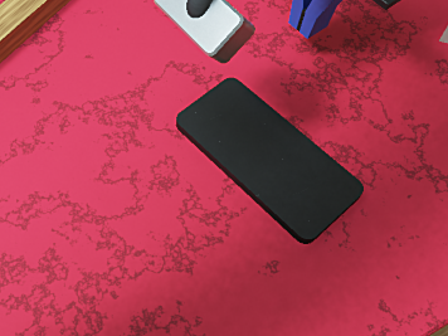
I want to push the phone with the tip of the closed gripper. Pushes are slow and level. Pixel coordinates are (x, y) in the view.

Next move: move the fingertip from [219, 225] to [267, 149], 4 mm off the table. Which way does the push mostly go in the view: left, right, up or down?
up

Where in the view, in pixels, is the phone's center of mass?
[265, 154]

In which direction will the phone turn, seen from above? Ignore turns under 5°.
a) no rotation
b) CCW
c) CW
a
